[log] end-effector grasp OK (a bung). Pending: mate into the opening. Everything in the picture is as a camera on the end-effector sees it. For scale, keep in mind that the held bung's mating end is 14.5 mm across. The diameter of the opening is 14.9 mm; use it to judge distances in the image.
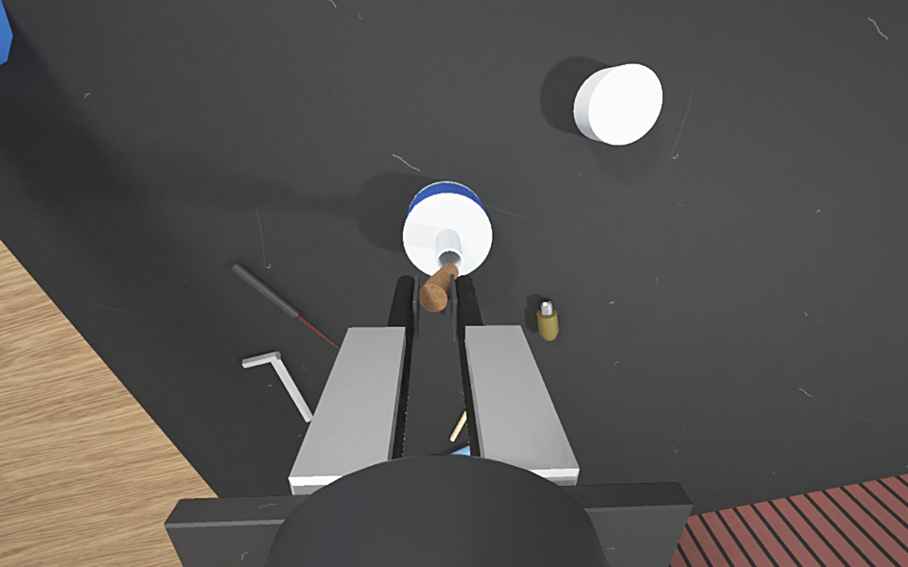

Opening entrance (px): (449,261)
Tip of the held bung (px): (450,272)
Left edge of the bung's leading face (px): (441,272)
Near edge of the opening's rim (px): (448,250)
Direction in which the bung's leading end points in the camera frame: [0.22, -0.36, 0.91]
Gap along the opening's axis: 10.6 mm
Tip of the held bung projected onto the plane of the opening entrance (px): (449,265)
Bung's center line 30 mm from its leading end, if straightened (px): (451,295)
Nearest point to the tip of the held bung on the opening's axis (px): (450,268)
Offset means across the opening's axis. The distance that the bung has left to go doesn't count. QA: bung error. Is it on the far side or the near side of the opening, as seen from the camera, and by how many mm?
Far side, 2.1 mm
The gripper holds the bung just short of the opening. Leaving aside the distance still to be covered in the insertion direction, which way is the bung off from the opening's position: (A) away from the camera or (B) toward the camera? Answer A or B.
A
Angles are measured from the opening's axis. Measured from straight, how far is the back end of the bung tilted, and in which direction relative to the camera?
5.2°, toward the camera
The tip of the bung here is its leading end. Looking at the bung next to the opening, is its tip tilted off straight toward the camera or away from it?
Its tip is tilted off away from the camera.
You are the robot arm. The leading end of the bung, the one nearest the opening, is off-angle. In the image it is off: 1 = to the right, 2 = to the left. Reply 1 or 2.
1
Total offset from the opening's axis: 2.1 mm
